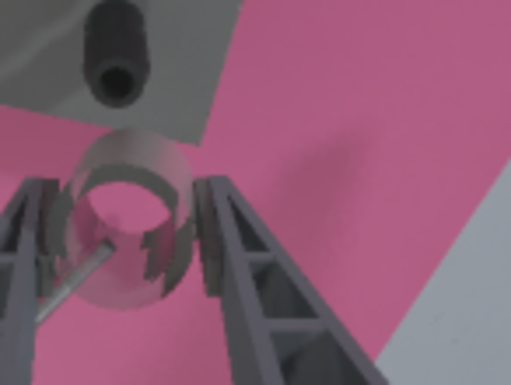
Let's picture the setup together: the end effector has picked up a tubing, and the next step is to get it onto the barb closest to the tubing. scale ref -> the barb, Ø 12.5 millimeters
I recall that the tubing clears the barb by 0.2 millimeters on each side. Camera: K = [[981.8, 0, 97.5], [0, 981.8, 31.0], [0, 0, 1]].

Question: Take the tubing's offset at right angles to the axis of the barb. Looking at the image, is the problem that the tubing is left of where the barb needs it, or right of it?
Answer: It's right of it.

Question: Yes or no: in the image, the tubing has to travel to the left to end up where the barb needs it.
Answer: Yes

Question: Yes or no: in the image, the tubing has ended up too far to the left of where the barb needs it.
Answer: No

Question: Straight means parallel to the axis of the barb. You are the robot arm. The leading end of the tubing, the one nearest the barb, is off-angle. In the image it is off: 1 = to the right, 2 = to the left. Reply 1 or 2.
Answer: 1

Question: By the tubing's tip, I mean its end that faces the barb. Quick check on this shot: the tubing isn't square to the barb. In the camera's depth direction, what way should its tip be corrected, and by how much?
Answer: Toward the camera, 17°

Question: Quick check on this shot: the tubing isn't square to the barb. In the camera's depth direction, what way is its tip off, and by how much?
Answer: Away from the camera, 17°
